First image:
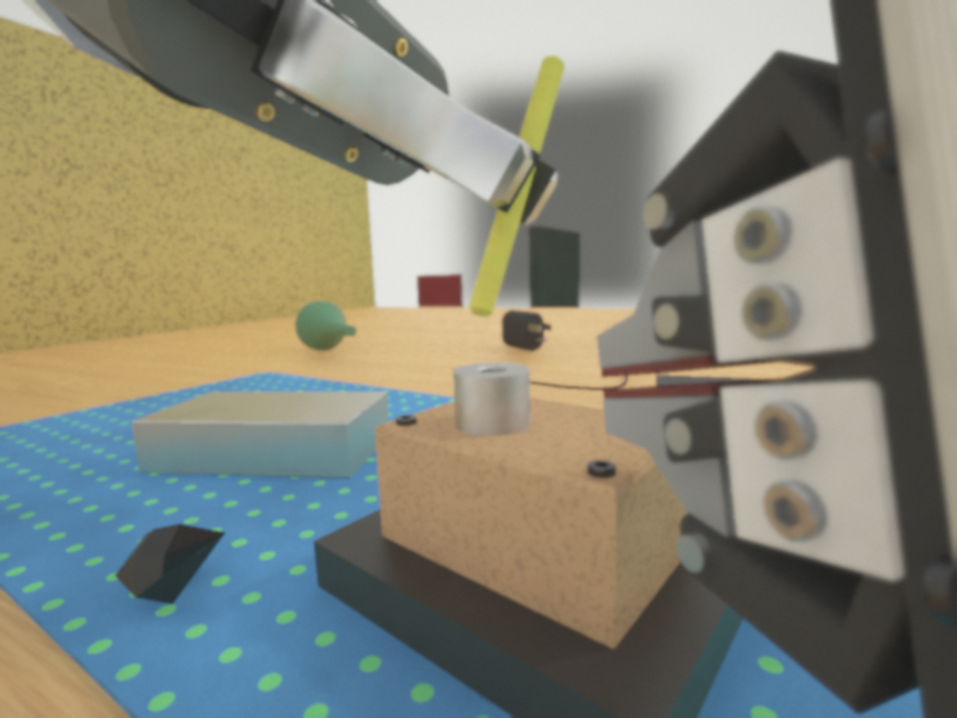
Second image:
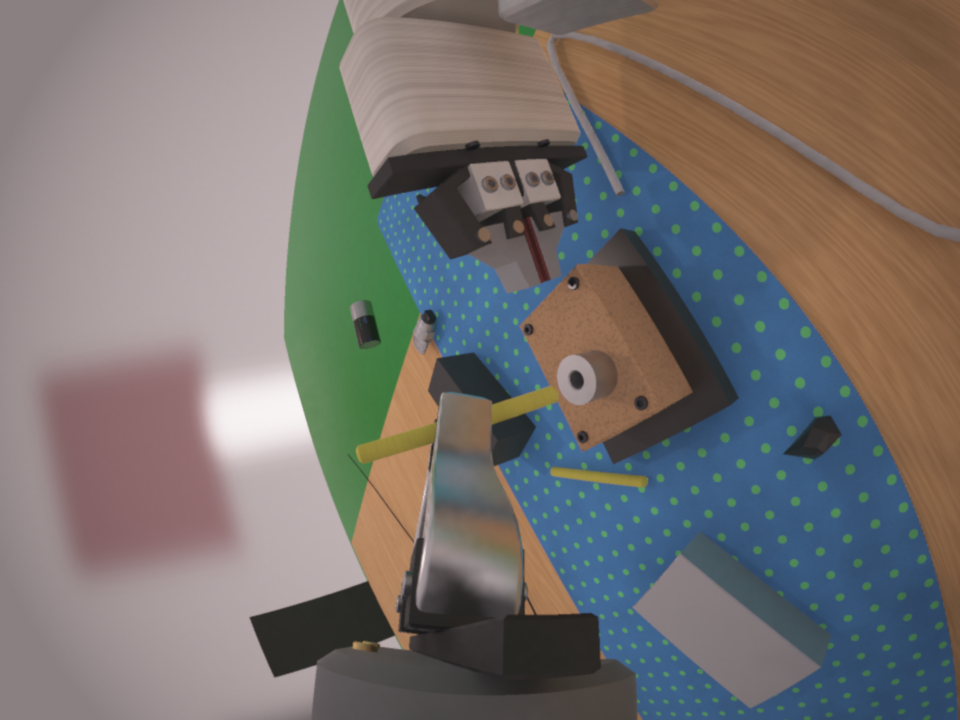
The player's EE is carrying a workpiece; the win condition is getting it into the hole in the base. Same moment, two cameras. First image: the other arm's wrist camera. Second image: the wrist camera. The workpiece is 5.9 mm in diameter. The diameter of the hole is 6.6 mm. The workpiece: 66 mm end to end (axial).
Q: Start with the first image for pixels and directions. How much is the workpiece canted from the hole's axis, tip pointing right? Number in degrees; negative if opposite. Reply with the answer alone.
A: -18

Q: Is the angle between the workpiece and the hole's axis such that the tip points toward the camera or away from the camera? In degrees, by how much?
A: 17° toward

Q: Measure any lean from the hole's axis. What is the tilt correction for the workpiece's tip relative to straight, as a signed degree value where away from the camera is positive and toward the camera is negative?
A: +17°

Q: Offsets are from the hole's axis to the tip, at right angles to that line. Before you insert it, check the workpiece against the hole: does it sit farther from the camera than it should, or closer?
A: Farther

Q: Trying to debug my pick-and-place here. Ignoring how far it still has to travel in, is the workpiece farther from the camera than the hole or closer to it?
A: Farther
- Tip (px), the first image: (479, 314)
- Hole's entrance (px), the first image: (491, 369)
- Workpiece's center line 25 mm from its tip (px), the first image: (508, 215)
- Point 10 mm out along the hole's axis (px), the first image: (490, 327)
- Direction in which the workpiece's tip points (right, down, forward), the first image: [-0.28, 0.95, -0.10]
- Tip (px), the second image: (555, 393)
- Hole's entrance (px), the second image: (575, 380)
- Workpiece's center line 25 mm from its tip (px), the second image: (485, 416)
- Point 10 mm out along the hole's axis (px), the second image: (557, 385)
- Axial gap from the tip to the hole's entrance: 13 mm
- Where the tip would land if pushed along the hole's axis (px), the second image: (580, 385)
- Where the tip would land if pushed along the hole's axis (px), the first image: (480, 368)

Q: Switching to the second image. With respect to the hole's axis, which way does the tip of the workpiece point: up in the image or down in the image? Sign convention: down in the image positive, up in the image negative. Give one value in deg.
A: -3

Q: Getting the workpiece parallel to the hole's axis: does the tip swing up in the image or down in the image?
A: Down

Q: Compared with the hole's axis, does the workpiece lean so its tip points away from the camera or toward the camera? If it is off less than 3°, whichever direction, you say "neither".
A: Toward
